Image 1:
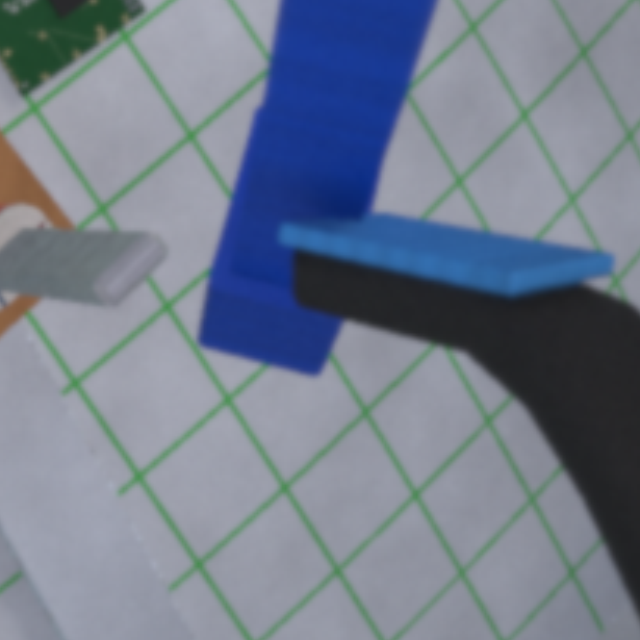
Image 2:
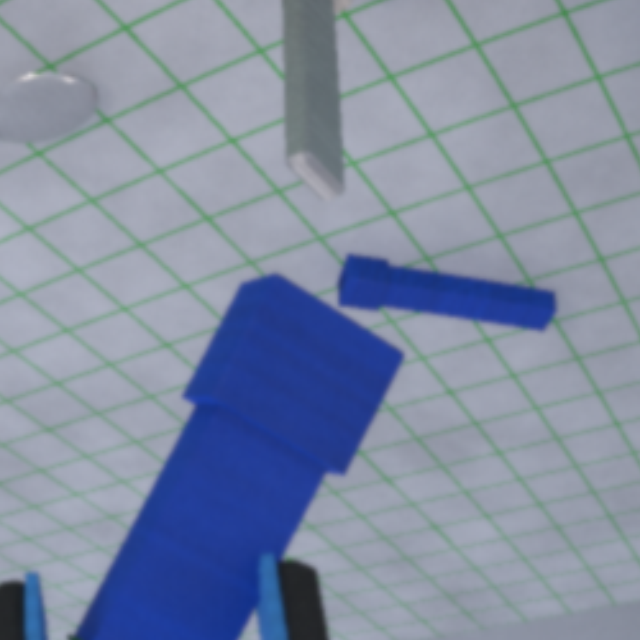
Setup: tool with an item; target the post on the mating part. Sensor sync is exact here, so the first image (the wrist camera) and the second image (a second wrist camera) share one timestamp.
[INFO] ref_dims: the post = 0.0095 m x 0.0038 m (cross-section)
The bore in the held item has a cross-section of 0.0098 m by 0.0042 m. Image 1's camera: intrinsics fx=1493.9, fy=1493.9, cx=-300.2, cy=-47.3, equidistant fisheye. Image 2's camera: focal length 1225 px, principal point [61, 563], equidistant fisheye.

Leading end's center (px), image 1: [281, 275]
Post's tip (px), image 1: [135, 269]
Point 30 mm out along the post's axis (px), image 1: [277, 280]
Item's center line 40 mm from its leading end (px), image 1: [340, 61]
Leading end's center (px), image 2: [322, 316]
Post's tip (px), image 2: [315, 182]
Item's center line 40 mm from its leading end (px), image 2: [155, 636]
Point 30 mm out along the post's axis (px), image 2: [319, 383]
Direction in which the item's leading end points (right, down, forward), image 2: [0.47, -0.88, -0.03]
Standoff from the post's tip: 23.8 mm
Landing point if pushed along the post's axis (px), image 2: [319, 160]
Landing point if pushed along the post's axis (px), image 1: [169, 268]

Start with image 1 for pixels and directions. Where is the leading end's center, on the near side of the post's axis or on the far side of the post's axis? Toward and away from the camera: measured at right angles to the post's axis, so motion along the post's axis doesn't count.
Far side

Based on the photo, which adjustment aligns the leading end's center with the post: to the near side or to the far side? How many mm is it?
Near side, 4.1 mm

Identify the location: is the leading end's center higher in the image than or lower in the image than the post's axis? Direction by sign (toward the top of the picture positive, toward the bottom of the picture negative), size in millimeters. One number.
0.5

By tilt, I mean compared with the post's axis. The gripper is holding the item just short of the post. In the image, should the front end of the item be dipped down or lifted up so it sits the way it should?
up

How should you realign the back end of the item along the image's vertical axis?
Tilt it down

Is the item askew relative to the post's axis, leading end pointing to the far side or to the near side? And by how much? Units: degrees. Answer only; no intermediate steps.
Far side, 25.9°

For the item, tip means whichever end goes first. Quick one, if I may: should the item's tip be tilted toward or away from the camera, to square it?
Toward

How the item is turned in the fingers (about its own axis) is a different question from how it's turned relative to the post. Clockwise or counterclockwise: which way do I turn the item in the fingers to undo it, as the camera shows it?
counterclockwise

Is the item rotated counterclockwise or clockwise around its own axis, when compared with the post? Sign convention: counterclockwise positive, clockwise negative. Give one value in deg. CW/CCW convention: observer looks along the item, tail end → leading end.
28.1
